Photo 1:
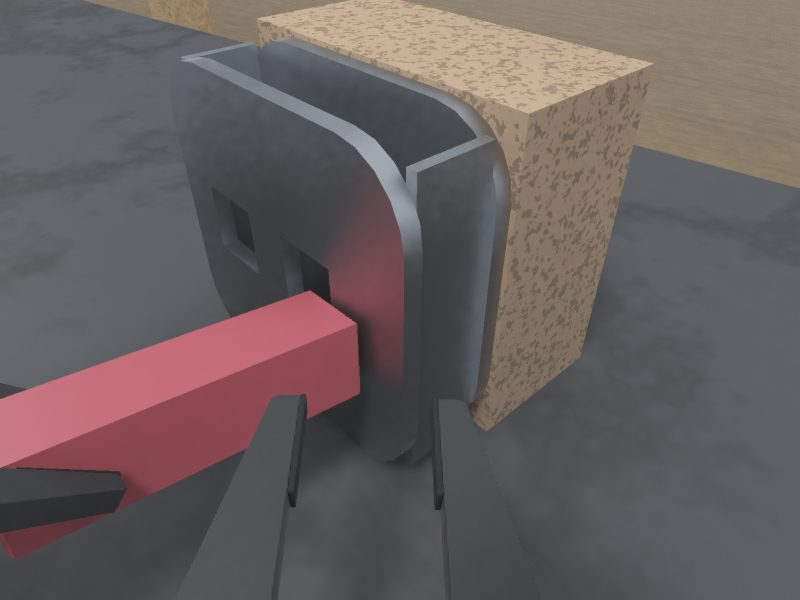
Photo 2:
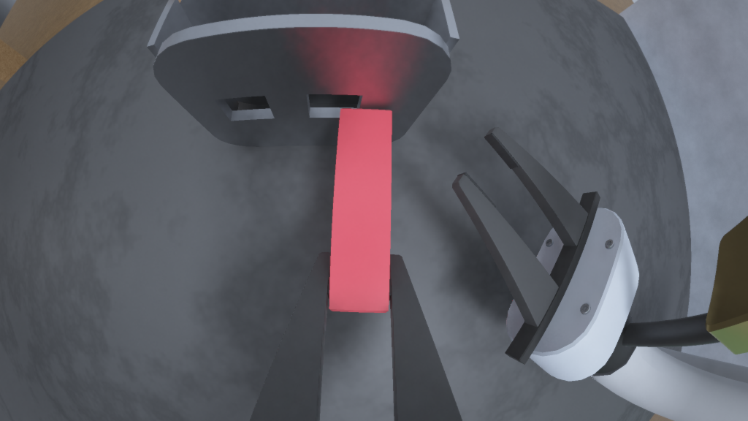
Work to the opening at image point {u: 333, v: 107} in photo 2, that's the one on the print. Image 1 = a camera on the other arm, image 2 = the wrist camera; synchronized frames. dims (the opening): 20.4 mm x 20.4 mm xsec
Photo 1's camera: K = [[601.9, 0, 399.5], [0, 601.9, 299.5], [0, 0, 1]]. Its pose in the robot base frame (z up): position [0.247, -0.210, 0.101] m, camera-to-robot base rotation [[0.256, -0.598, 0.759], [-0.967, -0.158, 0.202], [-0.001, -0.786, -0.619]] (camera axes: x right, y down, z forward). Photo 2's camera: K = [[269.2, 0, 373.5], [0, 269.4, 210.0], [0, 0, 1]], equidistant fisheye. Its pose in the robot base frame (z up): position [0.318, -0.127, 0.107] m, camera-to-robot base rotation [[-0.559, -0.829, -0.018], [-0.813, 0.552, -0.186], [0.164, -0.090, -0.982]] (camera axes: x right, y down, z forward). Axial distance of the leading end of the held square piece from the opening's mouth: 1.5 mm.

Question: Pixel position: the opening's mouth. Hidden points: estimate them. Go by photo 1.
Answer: (307, 285)
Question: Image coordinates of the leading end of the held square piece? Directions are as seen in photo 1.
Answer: (337, 340)
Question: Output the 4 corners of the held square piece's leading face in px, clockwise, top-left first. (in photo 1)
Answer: (315, 293), (357, 324), (360, 387), (320, 354)
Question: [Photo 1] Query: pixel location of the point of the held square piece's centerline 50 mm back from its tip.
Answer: (130, 426)
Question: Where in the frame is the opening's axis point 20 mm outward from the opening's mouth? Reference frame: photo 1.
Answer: (237, 319)
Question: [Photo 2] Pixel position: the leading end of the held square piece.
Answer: (365, 120)
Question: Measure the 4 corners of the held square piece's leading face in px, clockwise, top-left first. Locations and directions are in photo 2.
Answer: (343, 108), (389, 110), (385, 130), (345, 129)
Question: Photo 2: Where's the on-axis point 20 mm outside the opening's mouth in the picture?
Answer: (332, 154)
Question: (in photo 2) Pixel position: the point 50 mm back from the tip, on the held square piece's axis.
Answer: (360, 239)
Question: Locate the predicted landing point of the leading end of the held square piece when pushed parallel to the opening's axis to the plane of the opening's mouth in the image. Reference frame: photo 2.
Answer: (365, 116)
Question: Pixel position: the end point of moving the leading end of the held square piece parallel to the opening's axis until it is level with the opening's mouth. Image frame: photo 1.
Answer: (342, 337)
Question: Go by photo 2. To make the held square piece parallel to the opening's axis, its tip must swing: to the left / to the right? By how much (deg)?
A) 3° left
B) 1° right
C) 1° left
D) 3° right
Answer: A
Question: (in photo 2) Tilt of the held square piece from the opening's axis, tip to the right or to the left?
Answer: Right
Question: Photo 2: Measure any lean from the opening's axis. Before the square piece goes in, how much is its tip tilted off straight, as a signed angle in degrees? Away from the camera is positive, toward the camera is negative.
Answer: +5°
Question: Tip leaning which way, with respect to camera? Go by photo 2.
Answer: Away from the camera.
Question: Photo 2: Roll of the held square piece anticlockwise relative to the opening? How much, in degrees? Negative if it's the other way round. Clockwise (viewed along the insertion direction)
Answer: 7
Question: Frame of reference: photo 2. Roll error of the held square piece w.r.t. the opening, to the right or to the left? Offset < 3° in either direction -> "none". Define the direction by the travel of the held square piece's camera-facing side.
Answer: Left
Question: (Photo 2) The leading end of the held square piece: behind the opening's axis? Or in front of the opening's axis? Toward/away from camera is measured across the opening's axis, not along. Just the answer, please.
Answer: Behind
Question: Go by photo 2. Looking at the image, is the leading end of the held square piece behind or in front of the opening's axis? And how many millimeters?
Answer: Behind, 9.6 mm
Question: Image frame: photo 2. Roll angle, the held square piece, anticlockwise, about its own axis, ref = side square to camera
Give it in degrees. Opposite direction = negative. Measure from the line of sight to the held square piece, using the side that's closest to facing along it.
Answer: 0
